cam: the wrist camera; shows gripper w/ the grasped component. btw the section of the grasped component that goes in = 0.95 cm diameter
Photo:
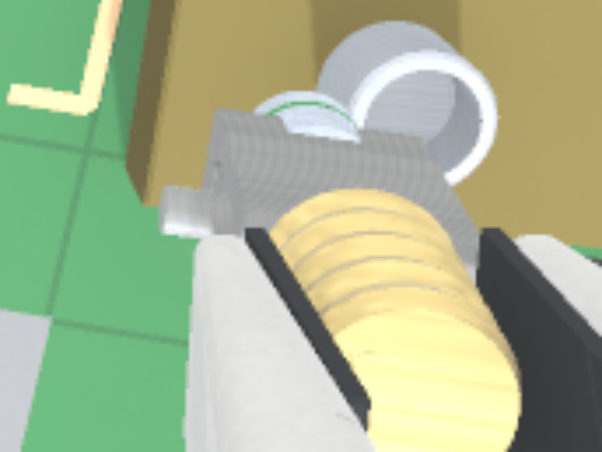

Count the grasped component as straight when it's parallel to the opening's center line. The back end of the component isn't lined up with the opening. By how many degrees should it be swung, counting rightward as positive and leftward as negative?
+7.7°

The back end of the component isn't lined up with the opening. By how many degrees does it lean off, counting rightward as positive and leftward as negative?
-7.7°

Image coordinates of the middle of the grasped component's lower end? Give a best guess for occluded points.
(297, 138)

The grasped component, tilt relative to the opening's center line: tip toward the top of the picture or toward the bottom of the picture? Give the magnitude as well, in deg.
0.2 degrees down

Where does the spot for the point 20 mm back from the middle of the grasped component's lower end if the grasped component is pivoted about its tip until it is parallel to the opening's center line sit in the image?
(381, 250)

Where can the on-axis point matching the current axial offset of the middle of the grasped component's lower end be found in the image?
(434, 136)

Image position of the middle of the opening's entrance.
(423, 125)

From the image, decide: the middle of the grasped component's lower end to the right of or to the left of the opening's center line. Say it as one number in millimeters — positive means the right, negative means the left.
-11.4

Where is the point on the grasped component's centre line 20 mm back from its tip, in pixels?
(343, 248)

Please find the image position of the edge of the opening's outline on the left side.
(364, 125)

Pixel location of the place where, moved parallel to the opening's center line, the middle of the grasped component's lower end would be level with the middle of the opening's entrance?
(288, 126)

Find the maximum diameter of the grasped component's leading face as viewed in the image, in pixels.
100

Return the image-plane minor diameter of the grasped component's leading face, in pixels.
90

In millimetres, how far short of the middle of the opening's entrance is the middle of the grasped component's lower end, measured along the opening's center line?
2.5 mm
